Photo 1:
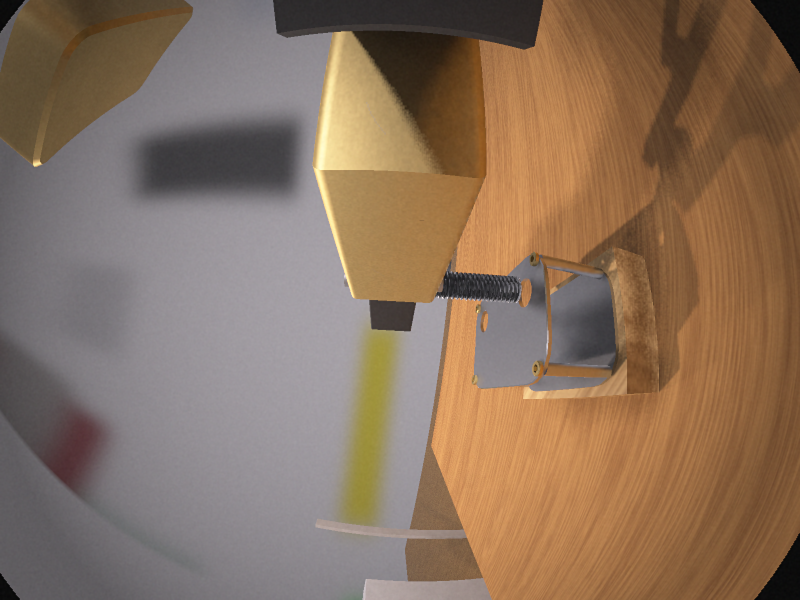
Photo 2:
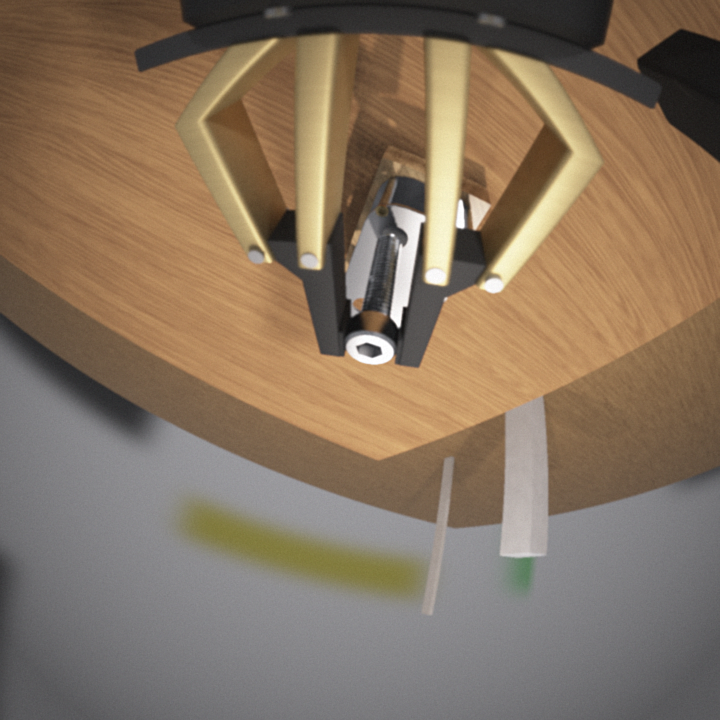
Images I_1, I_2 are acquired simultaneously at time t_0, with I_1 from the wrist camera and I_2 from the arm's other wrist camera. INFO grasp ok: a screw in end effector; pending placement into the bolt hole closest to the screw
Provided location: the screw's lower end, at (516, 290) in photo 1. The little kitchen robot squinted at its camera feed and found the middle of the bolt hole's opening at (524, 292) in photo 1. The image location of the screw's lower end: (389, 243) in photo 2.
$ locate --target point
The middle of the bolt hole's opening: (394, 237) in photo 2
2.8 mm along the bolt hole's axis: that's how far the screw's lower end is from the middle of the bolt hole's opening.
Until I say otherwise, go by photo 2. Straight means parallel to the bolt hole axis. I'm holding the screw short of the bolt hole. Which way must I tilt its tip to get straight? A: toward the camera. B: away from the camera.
B

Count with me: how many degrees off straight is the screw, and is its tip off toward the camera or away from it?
2.9 degrees, toward the camera.

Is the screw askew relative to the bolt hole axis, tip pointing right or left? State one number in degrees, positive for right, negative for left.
-3.1

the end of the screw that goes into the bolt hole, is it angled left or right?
left

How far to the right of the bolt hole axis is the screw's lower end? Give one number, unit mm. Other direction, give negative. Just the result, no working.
-2

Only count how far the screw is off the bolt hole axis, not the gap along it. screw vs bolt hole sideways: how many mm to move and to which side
2 mm, right

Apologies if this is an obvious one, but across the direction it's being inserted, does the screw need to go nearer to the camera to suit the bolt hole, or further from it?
nearer

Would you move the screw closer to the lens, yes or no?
Yes
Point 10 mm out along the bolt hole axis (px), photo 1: (503, 289)
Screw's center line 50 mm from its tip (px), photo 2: (374, 324)
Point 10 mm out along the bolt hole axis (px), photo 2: (391, 249)
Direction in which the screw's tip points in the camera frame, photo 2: [0.16, -0.82, 0.55]
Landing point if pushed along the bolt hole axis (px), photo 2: (390, 240)
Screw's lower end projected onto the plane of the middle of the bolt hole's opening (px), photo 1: (522, 290)
